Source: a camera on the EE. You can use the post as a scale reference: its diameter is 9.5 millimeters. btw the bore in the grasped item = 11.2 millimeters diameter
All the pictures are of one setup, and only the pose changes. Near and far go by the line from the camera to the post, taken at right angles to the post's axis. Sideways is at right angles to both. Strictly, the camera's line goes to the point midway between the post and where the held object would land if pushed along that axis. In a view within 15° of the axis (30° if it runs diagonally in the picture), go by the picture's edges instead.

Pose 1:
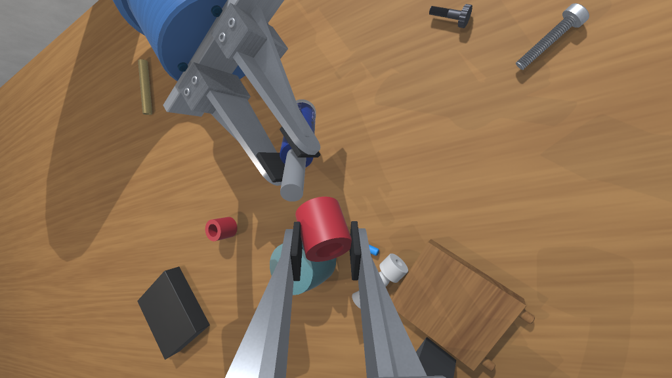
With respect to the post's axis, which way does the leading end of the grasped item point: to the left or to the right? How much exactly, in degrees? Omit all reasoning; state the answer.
Left, 17°
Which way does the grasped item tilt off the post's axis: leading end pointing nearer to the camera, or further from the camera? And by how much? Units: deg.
Nearer, 13°
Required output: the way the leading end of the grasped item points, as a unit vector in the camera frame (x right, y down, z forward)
[-0.28, -0.78, 0.56]

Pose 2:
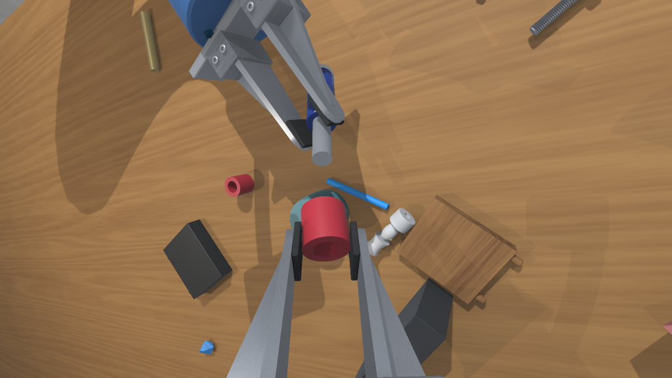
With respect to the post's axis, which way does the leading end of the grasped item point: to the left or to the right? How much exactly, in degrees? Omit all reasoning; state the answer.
Left, 3°
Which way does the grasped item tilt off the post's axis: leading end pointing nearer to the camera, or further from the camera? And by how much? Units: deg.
0°
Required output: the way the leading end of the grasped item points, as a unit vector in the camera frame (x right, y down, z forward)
[-0.10, -0.75, 0.66]

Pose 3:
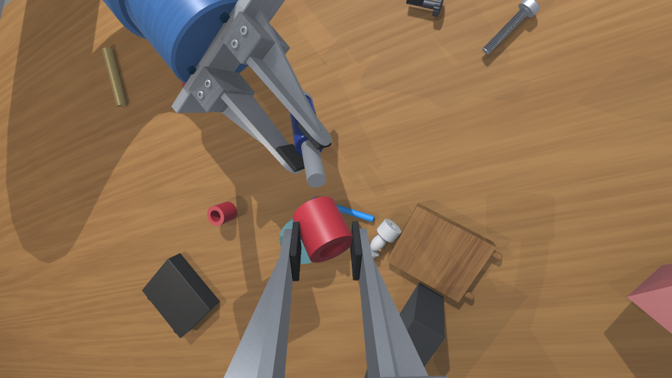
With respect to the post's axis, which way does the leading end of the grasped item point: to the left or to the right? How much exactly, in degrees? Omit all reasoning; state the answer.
Left, 14°
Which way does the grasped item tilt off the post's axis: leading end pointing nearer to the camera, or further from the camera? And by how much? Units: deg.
Nearer, 12°
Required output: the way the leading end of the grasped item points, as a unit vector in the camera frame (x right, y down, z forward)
[-0.42, -0.76, 0.49]

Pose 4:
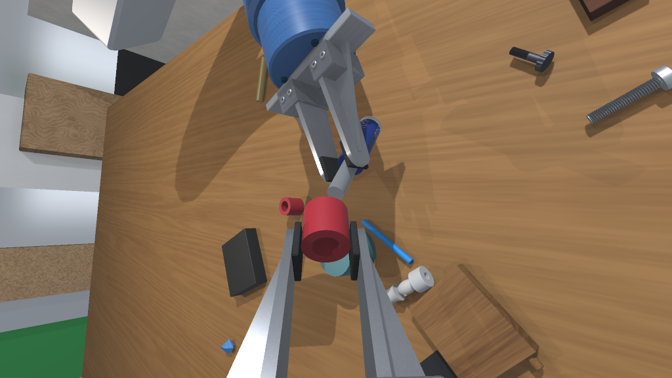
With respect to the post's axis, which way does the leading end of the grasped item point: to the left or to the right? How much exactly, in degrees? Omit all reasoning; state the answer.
Left, 19°
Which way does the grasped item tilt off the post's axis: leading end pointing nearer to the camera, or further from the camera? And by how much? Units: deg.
Further, 8°
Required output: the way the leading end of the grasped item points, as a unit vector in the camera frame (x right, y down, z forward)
[-0.03, -0.63, 0.77]

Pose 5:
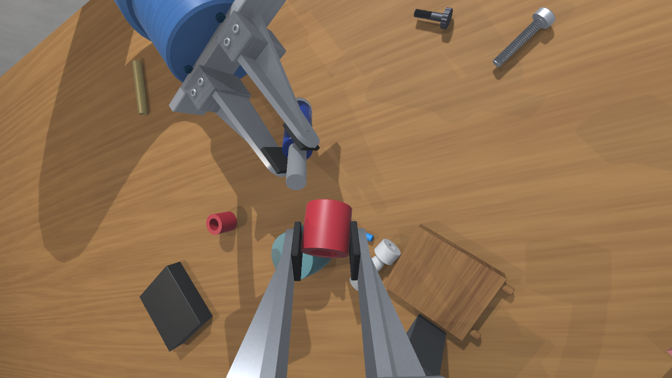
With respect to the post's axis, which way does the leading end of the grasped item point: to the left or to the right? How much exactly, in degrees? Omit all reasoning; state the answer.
Right, 8°
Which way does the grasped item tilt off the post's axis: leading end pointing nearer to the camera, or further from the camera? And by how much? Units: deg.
Nearer, 28°
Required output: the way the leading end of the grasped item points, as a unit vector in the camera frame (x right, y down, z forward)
[0.09, -0.92, 0.39]

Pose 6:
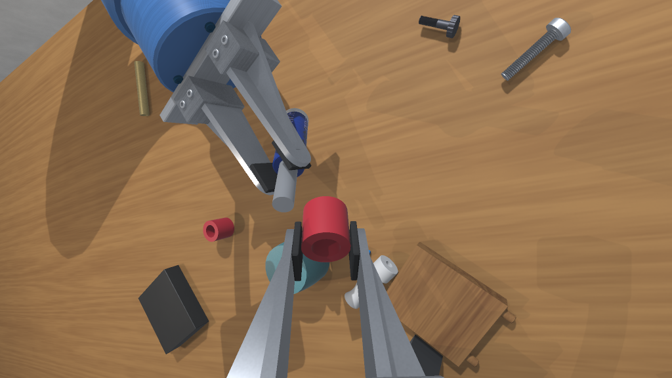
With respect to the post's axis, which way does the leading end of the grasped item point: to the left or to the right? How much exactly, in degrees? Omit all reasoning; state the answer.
0°
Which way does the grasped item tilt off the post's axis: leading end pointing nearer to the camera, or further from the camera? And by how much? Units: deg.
Nearer, 2°
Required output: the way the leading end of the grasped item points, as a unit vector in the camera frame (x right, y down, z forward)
[-0.04, -0.68, 0.74]

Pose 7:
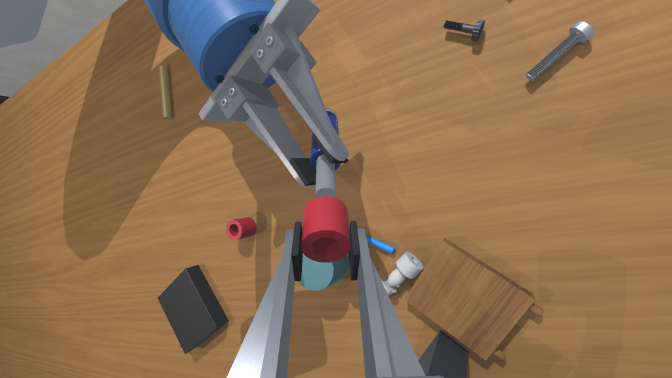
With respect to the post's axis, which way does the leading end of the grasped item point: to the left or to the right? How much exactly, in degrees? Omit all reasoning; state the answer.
0°
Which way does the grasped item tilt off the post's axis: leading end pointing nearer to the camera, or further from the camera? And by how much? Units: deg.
0°
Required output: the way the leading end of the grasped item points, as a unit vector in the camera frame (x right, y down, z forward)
[-0.03, -0.63, 0.77]

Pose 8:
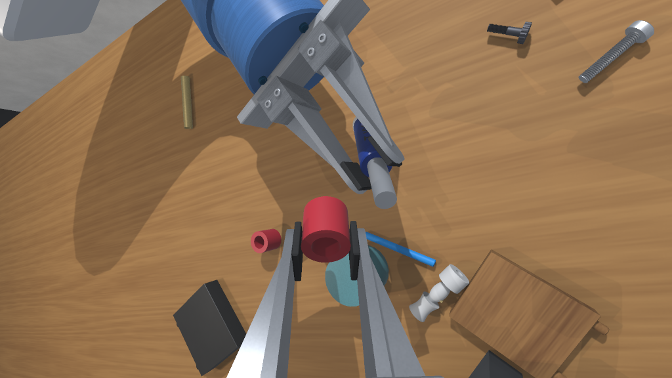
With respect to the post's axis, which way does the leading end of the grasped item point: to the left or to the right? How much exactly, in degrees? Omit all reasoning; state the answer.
0°
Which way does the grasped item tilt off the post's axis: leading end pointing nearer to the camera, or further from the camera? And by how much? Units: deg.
Nearer, 3°
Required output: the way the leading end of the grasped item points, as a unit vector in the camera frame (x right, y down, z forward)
[-0.03, -0.63, 0.77]
